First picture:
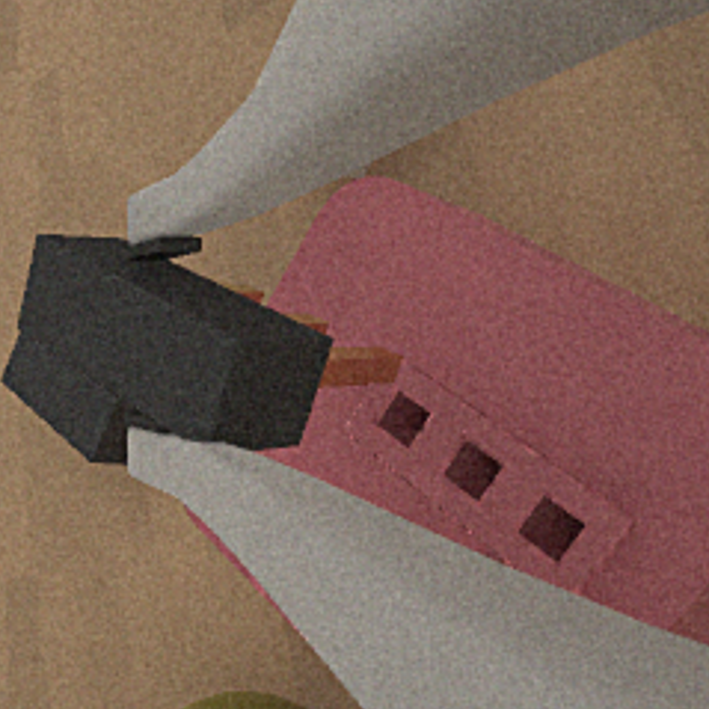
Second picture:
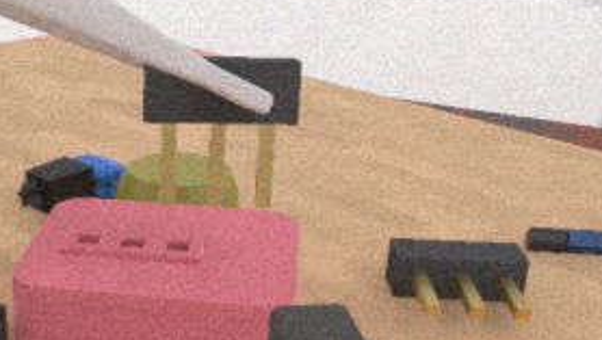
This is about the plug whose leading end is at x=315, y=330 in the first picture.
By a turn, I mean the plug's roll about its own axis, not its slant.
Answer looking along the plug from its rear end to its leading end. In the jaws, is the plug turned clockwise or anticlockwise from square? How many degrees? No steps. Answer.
22 degrees clockwise

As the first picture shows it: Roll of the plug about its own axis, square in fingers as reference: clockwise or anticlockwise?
clockwise

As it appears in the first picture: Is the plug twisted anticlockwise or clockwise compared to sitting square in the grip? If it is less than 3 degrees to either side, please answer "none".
clockwise
